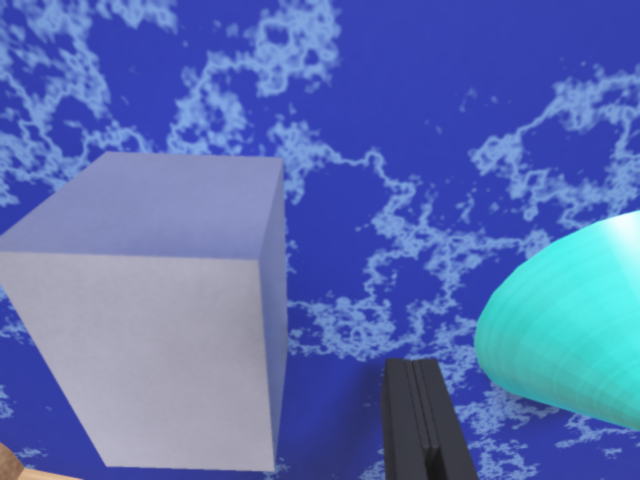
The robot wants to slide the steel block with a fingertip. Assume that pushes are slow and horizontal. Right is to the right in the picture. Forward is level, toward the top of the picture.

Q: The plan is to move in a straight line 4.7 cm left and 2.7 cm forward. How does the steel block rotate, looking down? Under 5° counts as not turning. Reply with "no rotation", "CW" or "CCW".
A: no rotation

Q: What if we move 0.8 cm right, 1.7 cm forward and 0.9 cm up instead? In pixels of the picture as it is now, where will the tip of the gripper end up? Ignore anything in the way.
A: (453, 369)

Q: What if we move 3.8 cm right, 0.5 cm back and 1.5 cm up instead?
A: (559, 445)

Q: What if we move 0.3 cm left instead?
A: (396, 380)
